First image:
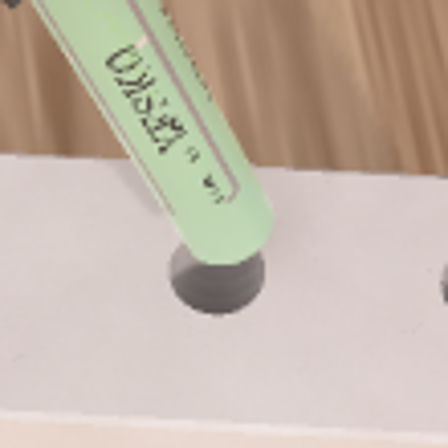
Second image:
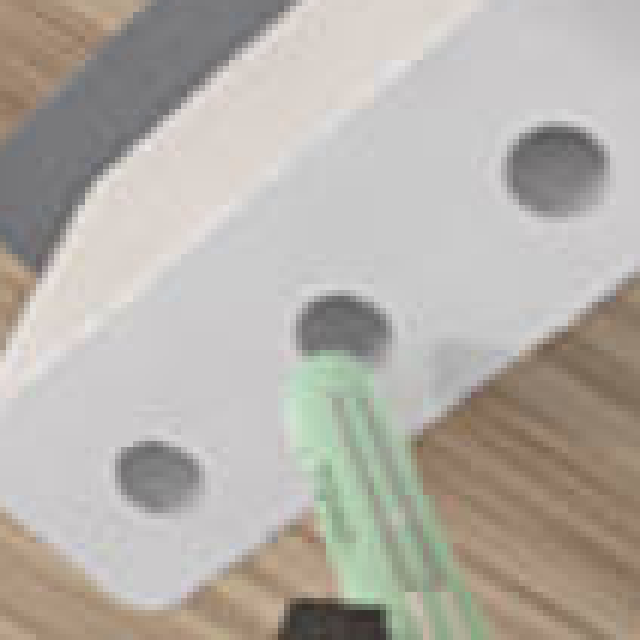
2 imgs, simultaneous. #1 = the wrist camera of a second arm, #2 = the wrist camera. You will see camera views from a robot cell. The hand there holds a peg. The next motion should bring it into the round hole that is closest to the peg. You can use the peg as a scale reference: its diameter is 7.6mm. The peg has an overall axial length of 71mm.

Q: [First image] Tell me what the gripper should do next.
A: Tilt the peg's back end 21° right and 6° towards the camera, pivoting on its tip. Shift the peg 0.0008 m left and 0.0009 m towards the camera. Then guide it straight in.

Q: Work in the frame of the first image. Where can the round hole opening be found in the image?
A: (217, 271)

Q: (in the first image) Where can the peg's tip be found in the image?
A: (229, 225)

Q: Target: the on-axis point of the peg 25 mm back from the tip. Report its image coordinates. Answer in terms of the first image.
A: (113, 29)

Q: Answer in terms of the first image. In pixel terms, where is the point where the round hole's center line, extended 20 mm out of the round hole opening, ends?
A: (222, 149)

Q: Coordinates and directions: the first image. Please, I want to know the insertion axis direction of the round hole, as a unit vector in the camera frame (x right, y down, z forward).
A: [-0.01, 0.36, 0.93]

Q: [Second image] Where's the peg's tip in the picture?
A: (331, 398)

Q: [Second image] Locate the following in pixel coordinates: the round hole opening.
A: (344, 337)

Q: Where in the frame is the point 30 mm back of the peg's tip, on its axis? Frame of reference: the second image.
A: (408, 597)

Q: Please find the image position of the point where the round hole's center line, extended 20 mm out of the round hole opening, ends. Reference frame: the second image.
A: (300, 494)

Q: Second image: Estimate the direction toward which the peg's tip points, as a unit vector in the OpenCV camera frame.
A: [-0.33, -0.29, 0.90]

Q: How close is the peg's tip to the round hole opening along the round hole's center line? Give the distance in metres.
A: 0.0066 m

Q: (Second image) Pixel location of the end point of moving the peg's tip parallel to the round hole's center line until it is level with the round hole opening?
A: (345, 349)

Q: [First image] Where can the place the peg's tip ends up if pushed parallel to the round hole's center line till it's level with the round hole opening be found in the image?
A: (227, 262)
